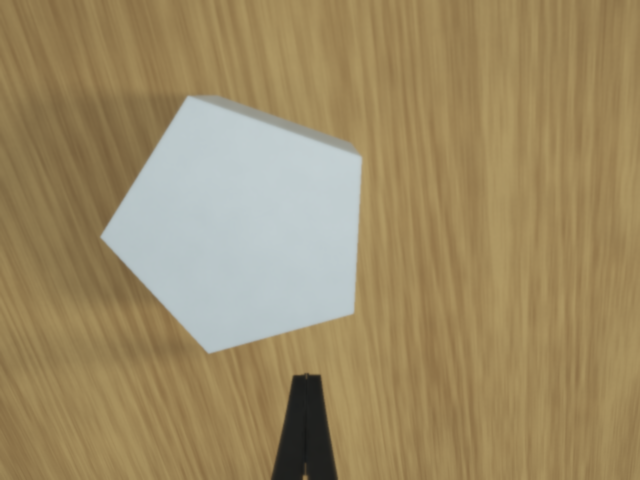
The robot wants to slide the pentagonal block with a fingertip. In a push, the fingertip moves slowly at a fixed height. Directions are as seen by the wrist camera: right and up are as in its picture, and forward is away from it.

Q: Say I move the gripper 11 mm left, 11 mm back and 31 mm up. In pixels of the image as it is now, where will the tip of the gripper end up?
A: [269, 290]

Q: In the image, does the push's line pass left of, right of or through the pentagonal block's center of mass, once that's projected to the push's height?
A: Through it

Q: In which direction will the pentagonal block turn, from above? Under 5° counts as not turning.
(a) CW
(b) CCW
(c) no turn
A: c

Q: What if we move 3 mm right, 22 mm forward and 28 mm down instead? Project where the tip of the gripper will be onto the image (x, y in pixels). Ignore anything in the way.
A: [316, 436]

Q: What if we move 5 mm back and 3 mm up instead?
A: [306, 377]
